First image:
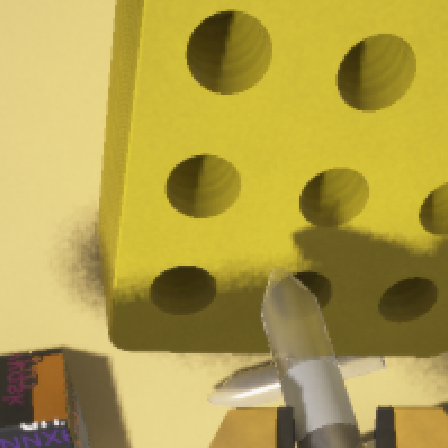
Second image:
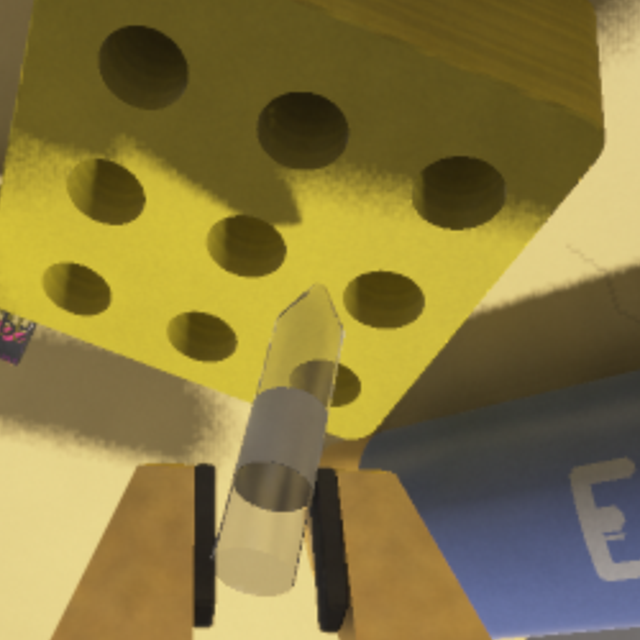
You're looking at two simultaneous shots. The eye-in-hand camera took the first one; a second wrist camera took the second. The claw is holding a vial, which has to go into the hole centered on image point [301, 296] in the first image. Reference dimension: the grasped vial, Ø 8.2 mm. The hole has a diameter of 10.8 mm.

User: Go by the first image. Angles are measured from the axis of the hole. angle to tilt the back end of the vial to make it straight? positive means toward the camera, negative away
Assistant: +2°
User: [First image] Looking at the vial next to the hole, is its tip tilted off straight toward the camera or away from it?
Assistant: Its tip is tilted off toward the camera.
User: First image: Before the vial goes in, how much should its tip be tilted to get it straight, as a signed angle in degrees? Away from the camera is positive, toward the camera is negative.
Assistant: +2°
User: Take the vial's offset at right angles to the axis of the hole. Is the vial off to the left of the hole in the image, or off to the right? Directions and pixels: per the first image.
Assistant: It's off to the left.
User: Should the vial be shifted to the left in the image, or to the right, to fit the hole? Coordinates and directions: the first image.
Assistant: It should be shifted to the right.
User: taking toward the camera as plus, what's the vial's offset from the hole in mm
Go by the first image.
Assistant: +16.1 mm
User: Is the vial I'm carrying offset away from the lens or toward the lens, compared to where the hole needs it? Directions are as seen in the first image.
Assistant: It's offset toward the lens.
